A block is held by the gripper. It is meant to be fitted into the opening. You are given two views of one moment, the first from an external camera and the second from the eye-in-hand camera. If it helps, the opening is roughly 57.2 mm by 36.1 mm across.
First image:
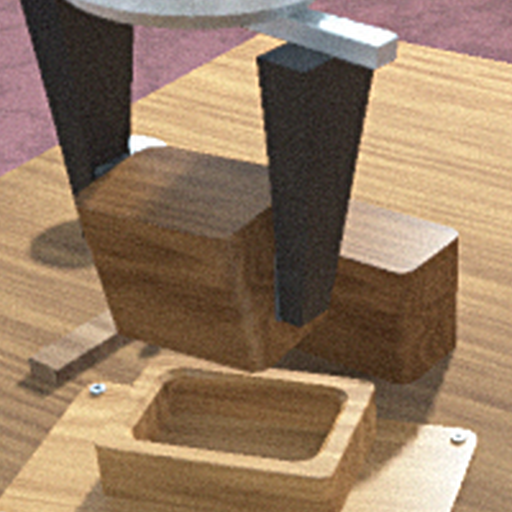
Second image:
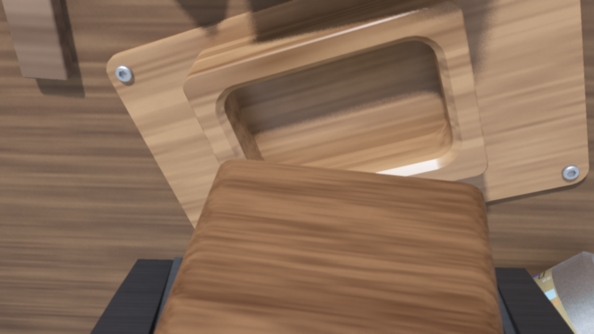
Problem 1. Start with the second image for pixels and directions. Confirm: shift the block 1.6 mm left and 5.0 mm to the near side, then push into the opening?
No. Tilt the block's rear end 5 deg right and 7 deg to the near side, pivoting on its leading end. Twist it 20 deg counterclockwise, as seen from its rear end. Then make that move, and push it straight in.
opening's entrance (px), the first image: (237, 412)
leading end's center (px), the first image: (220, 320)
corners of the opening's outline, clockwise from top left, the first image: (169, 368), (347, 391), (311, 460), (123, 434)
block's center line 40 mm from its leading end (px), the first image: (185, 192)
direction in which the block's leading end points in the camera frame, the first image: [0.16, 0.73, 0.67]
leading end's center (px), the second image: (343, 227)
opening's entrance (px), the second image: (338, 128)
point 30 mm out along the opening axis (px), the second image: (337, 197)
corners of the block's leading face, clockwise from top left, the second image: (215, 155), (490, 184), (455, 289), (228, 260)
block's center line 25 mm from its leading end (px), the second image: (331, 325)
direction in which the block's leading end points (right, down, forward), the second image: [0.15, -0.66, 0.74]
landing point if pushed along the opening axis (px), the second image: (344, 144)
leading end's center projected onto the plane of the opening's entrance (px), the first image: (231, 422)
